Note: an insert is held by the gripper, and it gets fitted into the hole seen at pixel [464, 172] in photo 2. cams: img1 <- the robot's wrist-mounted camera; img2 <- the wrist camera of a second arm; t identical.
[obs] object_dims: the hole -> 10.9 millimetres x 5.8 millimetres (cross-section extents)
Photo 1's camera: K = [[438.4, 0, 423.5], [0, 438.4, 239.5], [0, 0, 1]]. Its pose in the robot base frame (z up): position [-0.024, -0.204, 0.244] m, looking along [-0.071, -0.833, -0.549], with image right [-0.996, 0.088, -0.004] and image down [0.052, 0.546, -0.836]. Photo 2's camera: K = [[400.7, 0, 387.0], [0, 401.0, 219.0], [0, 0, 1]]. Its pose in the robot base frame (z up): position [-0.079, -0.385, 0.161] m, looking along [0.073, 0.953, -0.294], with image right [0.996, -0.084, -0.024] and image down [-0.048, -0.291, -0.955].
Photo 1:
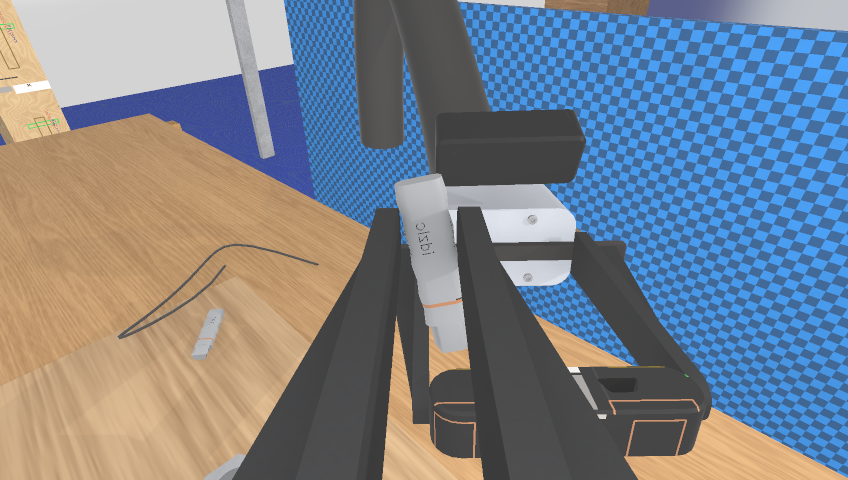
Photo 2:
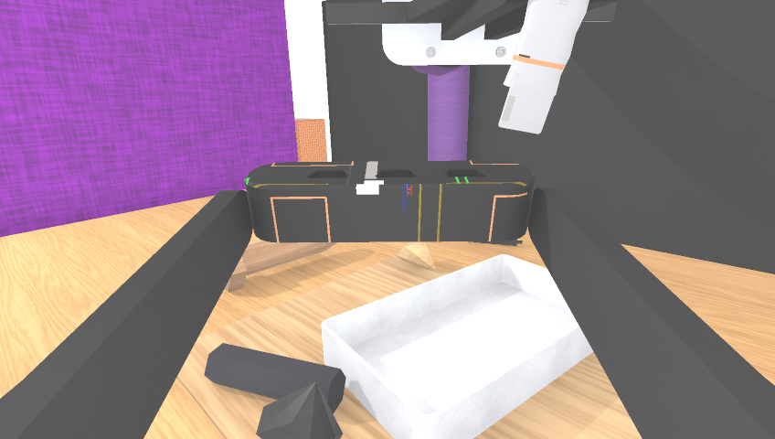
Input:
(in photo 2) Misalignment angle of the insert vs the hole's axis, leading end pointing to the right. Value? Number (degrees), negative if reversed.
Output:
-11

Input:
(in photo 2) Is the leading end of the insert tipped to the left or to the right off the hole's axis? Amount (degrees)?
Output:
left, 11°

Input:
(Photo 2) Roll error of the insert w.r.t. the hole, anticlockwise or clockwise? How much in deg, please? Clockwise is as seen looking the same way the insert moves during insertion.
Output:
0°
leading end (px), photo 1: (454, 345)
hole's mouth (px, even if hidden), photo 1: (493, 385)
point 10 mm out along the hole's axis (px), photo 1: (495, 357)
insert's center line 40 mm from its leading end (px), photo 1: (424, 211)
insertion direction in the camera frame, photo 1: [0.02, 0.92, 0.39]
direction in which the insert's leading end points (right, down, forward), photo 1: [0.20, 0.91, 0.37]
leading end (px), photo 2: (516, 127)
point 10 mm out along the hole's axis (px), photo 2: (467, 135)
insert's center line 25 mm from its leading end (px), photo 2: (554, 14)
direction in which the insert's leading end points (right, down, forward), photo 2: [-0.18, 0.87, 0.47]
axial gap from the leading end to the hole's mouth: 12.3 mm
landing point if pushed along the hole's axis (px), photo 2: (509, 175)
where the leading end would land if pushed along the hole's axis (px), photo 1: (453, 381)

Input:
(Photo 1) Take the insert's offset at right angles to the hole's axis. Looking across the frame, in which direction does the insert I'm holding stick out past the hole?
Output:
To the left.
